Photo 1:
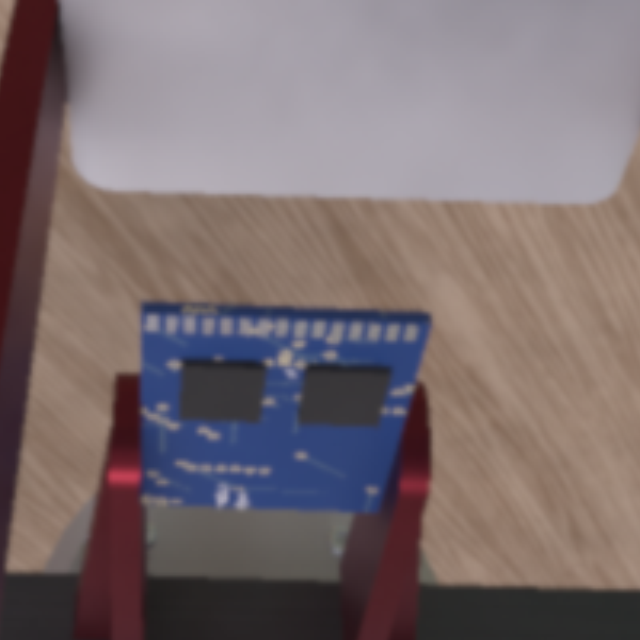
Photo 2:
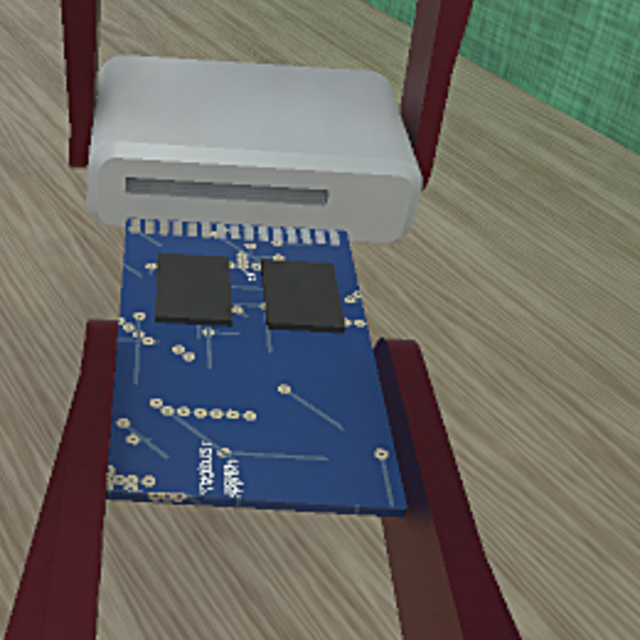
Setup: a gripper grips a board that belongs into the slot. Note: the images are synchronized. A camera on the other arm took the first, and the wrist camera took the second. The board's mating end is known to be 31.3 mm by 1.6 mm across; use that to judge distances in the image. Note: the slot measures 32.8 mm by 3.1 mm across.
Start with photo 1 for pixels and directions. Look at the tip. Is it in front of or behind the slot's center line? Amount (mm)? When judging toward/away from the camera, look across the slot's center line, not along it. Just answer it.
in front, 6.7 mm
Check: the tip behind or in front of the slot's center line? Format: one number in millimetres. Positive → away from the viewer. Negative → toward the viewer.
-6.7
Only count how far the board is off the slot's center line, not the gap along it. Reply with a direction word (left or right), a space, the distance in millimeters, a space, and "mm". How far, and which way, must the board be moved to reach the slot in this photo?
left 0.7 mm
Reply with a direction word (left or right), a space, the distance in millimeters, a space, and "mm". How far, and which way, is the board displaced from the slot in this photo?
right 0.7 mm
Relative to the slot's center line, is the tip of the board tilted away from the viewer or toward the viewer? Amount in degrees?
0°
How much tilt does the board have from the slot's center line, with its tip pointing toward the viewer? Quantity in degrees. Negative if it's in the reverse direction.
0
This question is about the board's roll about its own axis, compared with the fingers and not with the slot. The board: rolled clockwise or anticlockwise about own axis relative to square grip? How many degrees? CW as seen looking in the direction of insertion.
0°
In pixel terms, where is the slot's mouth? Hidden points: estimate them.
(299, 147)
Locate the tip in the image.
(286, 311)
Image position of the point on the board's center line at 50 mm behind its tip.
(261, 494)
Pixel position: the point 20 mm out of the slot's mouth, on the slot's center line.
(287, 250)
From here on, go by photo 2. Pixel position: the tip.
(235, 228)
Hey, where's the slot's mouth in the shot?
(226, 191)
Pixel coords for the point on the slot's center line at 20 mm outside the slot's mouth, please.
(231, 262)
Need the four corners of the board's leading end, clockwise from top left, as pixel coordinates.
(126, 217), (346, 230), (344, 239), (125, 226)
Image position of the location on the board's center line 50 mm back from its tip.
(254, 483)
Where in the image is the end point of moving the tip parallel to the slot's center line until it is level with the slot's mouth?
(230, 154)
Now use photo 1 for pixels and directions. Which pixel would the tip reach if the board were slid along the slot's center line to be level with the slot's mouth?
(299, 206)
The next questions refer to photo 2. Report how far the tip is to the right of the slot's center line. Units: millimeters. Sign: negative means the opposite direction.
1.0
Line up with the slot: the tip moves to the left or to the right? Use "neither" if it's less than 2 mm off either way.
neither
